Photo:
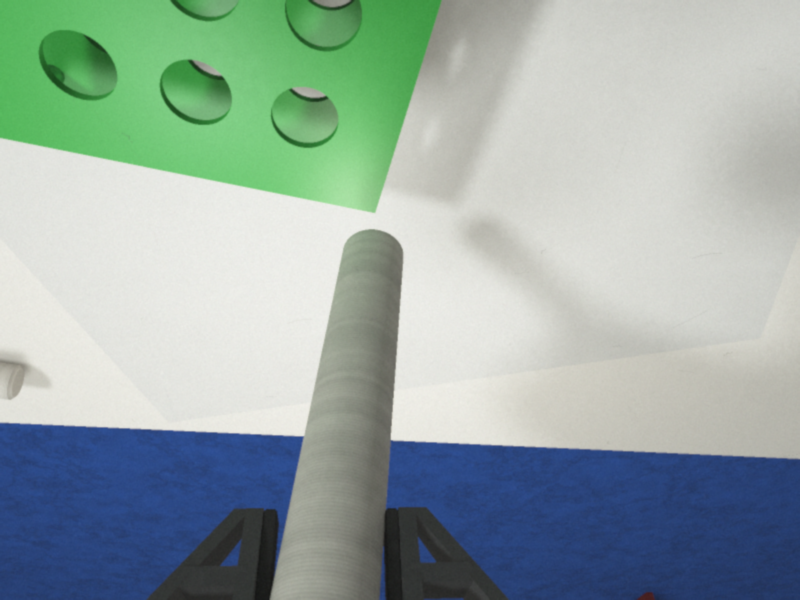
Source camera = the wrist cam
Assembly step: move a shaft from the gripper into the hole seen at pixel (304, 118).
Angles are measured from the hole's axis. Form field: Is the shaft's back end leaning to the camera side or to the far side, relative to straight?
The back end leans 6° to the camera side.
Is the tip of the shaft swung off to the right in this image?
Yes.
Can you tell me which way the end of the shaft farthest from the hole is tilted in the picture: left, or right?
Left
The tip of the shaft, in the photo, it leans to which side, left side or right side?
right
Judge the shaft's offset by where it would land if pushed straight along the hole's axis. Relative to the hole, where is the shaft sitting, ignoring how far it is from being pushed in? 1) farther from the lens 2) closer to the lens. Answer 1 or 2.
1
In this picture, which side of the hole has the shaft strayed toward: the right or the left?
It has strayed toward the right.
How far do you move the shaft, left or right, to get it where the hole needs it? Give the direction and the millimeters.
17.2 mm left
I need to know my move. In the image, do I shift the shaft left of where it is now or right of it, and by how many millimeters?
Left of it, 17.2 mm
